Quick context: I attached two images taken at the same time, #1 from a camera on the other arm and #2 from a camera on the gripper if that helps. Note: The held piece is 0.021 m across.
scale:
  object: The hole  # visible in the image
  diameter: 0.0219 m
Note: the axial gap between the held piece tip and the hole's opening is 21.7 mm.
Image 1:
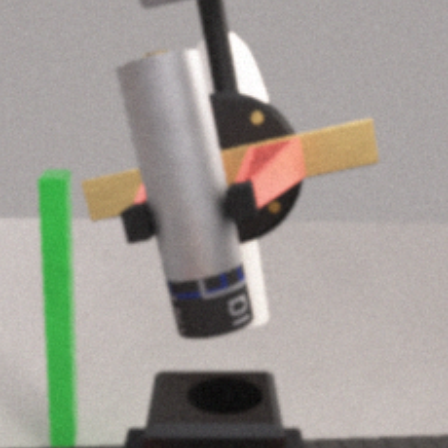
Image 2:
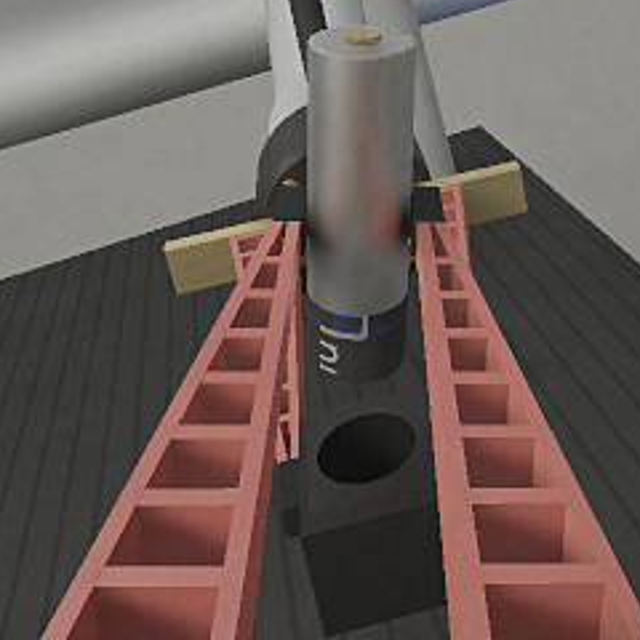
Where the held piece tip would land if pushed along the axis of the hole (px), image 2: [376, 440]
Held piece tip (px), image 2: [356, 352]
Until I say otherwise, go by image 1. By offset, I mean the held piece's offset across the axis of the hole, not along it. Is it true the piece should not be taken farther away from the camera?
No
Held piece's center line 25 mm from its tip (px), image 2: [358, 247]
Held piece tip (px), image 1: [216, 325]
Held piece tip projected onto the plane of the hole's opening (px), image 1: [216, 397]
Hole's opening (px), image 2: [366, 446]
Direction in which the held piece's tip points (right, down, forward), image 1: [0.21, 0.95, 0.24]
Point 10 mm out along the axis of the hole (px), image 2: [357, 406]
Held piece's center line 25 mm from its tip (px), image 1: [196, 236]
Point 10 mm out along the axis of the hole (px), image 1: [225, 363]
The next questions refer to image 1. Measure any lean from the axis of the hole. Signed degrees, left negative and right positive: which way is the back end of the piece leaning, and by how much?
-12°
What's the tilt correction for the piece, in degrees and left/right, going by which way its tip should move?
12° left
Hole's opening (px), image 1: [224, 394]
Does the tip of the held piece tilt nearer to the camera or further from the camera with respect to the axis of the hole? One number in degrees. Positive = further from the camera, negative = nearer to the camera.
-5
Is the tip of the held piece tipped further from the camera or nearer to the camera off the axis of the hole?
Nearer
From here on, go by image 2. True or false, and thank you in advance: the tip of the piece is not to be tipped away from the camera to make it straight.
True
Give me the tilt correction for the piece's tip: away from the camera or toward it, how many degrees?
Toward the camera, 6°
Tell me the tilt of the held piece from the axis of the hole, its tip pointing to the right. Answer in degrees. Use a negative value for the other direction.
-12
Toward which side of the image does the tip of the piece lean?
Left
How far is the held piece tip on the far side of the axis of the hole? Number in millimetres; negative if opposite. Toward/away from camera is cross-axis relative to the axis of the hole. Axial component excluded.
1.1
